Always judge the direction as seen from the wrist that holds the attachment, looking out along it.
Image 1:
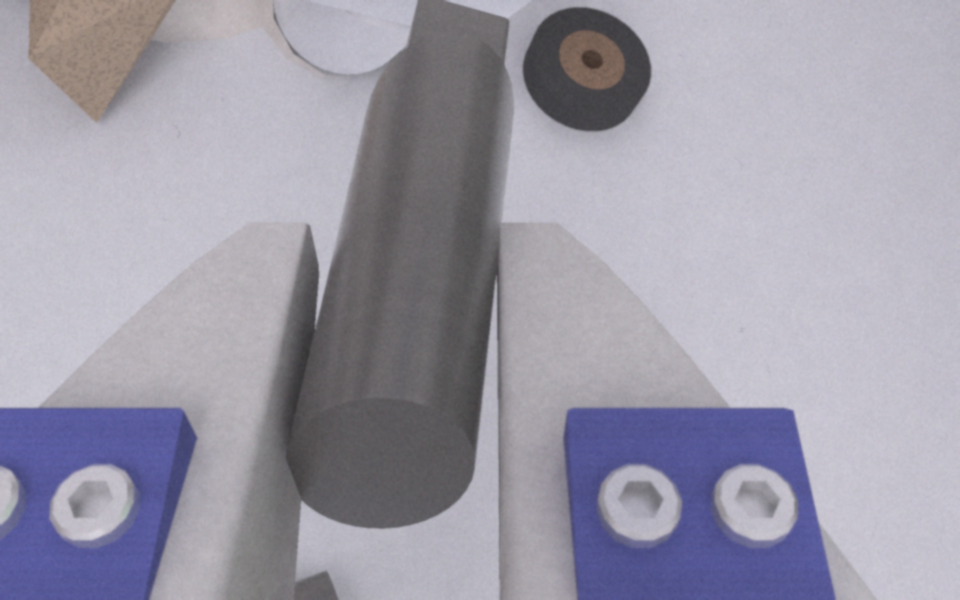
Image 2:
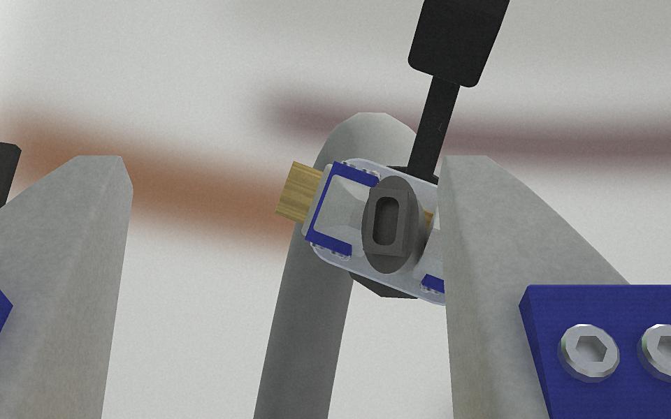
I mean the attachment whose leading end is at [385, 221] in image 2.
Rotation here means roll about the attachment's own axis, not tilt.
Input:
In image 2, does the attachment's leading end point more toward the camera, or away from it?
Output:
Toward
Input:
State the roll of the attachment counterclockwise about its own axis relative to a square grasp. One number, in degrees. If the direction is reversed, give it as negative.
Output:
-14.6
